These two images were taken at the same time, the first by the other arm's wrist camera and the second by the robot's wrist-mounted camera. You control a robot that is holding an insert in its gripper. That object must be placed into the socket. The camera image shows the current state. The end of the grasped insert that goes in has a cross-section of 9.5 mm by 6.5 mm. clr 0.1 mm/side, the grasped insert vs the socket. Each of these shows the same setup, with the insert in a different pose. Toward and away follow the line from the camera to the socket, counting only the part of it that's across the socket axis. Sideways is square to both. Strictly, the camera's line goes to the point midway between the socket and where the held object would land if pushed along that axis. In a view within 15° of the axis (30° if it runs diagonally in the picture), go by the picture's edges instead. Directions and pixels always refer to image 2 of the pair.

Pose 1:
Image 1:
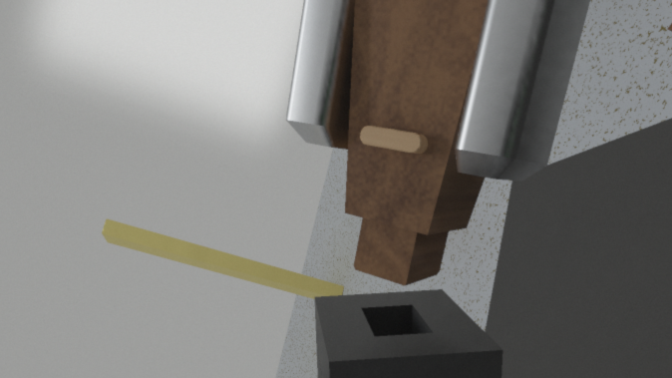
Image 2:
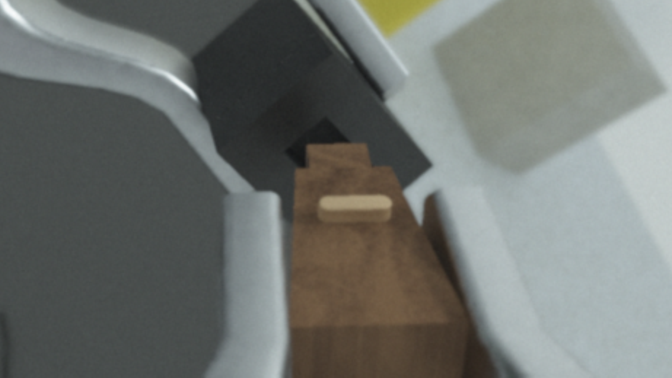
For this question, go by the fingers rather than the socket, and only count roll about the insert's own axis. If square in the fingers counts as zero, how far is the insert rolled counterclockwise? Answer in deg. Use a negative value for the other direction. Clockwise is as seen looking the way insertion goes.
0
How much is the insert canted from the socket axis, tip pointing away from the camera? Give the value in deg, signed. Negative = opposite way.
-3
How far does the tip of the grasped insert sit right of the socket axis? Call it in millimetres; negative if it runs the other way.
0
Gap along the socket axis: 6 mm

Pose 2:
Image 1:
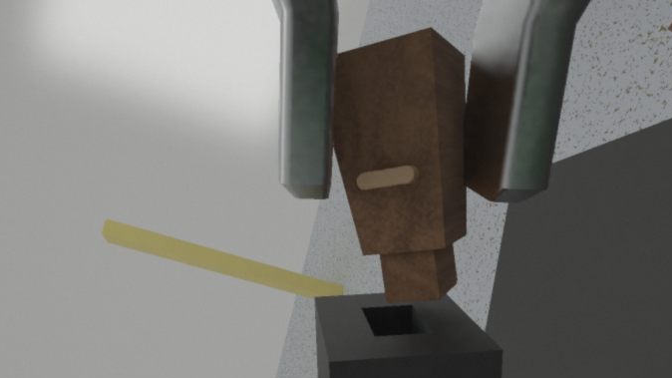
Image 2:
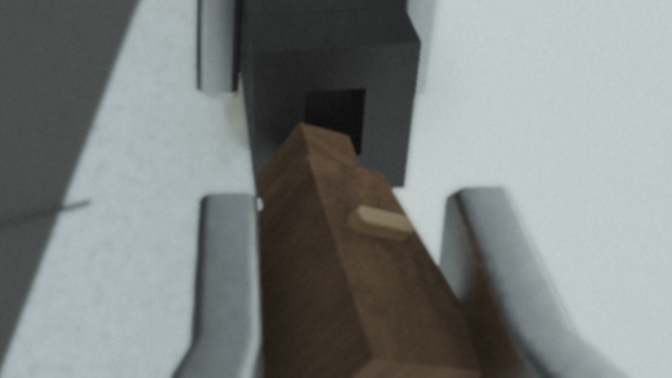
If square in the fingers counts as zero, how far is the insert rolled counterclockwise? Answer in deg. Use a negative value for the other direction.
-31
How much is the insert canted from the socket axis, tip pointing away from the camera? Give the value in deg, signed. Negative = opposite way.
-9
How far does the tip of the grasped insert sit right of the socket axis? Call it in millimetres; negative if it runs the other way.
-4
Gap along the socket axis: 2 mm

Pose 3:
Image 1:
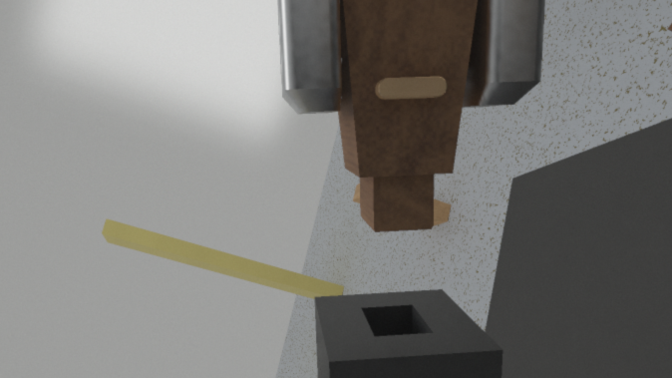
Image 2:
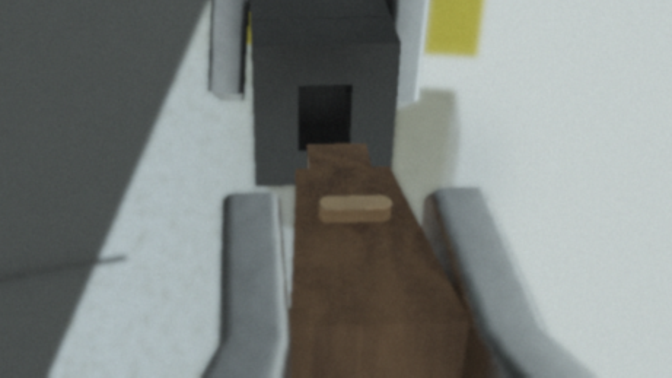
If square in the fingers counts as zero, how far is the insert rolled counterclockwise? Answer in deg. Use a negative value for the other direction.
0
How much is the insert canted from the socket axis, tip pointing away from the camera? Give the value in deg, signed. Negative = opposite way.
0
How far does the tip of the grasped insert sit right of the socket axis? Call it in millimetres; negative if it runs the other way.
0
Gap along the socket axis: 12 mm
